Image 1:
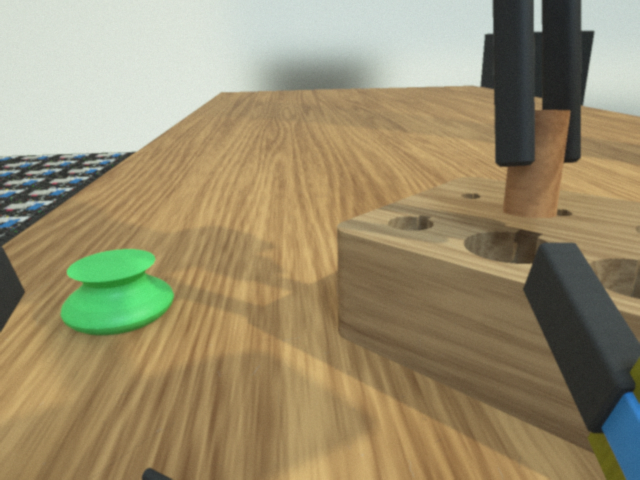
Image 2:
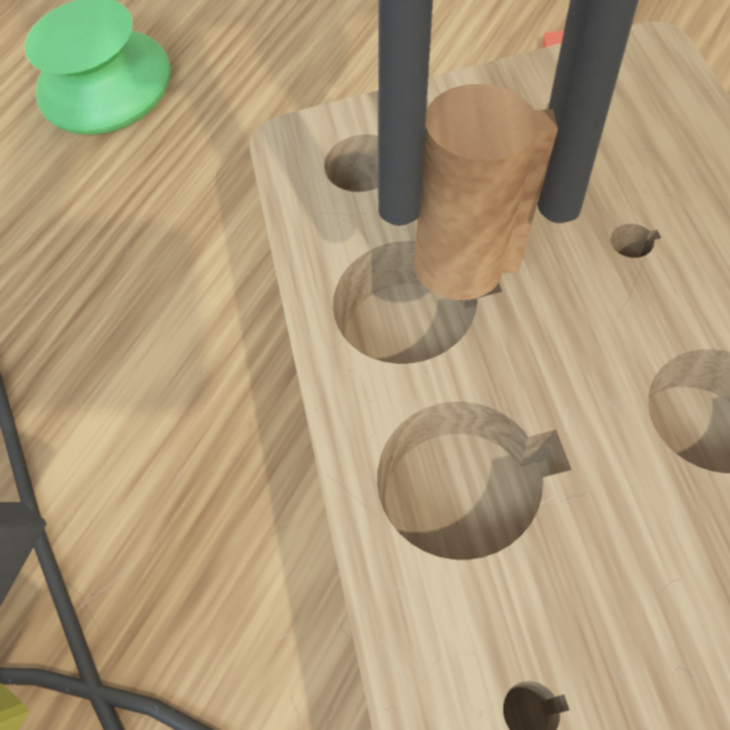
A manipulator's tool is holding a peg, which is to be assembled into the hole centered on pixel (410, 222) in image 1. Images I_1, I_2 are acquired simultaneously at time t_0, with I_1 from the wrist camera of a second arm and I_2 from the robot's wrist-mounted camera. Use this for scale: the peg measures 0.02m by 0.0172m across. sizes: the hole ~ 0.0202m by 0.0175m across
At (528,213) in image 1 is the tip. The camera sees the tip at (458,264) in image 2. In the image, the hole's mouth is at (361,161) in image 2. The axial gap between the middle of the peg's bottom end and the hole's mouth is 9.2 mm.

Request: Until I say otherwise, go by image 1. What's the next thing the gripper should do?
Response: Swing the peg's rear end 7.2° closer to the camera, pivoting on its tip. Roll it 12.2° counterclockwise, as seen from its rear end. Move the peg 41.1 mm left and 7.9 mm farther from the camera. Then guide it straight in.
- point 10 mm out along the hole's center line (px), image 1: (411,197)
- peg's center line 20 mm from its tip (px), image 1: (536,154)
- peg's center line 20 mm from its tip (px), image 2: (470,188)
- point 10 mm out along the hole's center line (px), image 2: (356,129)
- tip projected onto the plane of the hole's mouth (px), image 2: (458,290)
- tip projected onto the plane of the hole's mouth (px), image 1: (525,238)
